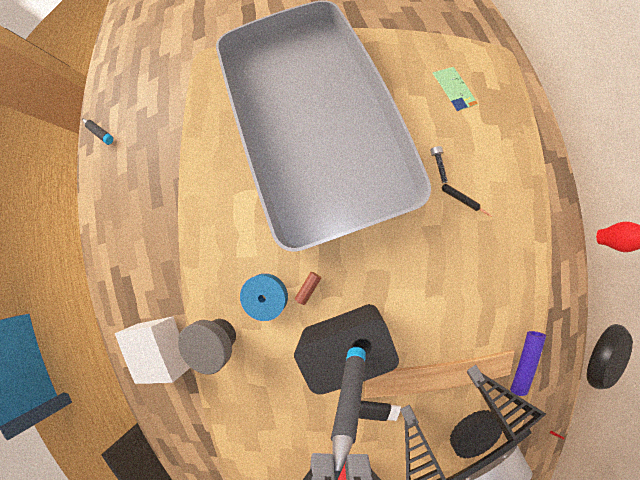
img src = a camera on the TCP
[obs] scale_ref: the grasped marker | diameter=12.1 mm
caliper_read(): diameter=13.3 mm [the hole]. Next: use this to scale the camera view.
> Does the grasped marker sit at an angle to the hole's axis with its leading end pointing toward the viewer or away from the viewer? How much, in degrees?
Toward, 16 deg

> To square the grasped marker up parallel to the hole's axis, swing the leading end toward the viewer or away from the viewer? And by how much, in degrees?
Away, 16 deg

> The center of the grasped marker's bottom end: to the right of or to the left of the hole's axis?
Left

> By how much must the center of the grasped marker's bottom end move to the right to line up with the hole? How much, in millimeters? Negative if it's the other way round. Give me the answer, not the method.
4.3

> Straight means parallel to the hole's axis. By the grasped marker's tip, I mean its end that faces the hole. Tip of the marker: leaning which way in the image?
Right

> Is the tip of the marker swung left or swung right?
It's swung right.

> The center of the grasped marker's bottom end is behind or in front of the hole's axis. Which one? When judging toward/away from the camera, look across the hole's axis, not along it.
In front

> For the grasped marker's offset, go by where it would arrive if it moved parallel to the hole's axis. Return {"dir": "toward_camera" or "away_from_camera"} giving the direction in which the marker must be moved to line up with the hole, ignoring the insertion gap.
{"dir": "away_from_camera"}
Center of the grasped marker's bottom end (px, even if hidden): (356, 353)
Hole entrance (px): (362, 348)
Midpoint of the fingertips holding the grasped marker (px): (339, 460)
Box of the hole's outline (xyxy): [352, 339, 371, 357]
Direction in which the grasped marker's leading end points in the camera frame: [0.20, -0.32, 0.93]
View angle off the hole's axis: 24 deg
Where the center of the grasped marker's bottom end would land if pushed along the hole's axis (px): (355, 347)
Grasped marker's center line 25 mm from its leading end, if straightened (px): (359, 370)
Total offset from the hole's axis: 4.6 mm
